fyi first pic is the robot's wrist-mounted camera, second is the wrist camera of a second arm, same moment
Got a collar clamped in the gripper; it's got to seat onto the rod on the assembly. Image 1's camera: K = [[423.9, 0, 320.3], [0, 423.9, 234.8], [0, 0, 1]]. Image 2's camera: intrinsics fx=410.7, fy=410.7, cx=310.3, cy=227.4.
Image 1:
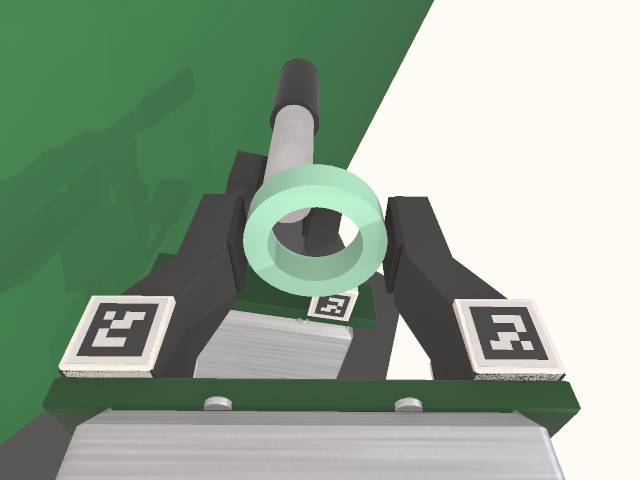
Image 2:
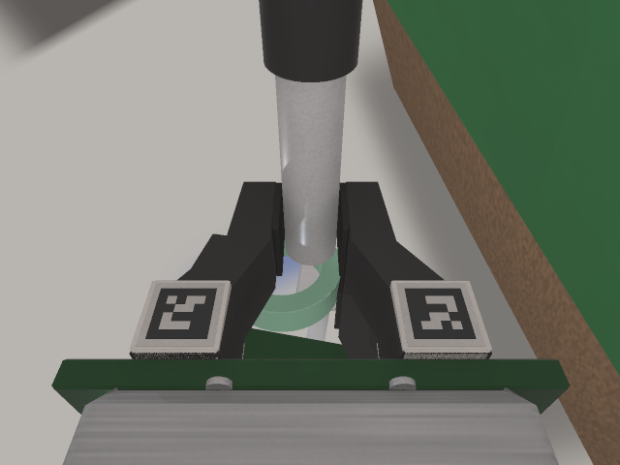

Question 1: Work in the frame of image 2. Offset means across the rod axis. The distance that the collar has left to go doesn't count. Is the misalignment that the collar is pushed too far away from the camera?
Yes

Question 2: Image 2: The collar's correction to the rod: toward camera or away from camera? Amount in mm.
Toward camera, 1 mm.

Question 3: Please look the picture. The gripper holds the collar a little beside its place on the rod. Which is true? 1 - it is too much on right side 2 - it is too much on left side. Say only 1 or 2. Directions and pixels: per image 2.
2

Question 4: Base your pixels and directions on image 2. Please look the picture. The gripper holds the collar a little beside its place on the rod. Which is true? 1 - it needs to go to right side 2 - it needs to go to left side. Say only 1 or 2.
1

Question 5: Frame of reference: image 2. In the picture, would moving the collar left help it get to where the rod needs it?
No
